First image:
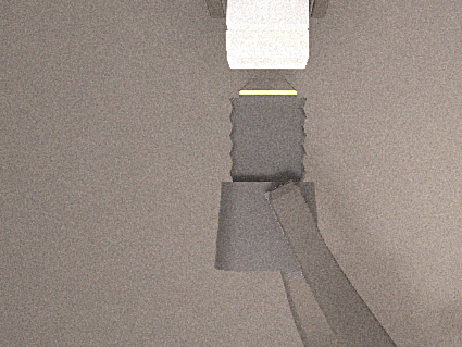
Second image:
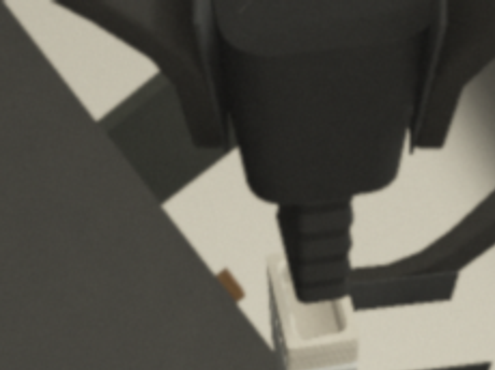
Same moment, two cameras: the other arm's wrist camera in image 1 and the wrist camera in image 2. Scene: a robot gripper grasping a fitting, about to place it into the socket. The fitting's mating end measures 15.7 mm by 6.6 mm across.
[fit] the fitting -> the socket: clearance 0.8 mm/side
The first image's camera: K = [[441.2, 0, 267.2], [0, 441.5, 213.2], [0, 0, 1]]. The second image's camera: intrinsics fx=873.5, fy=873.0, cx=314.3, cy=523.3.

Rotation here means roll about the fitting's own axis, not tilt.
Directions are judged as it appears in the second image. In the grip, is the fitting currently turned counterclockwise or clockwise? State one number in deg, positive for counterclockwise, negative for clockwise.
+12
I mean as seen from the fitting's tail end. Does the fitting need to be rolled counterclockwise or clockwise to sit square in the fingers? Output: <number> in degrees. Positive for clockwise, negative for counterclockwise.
+12
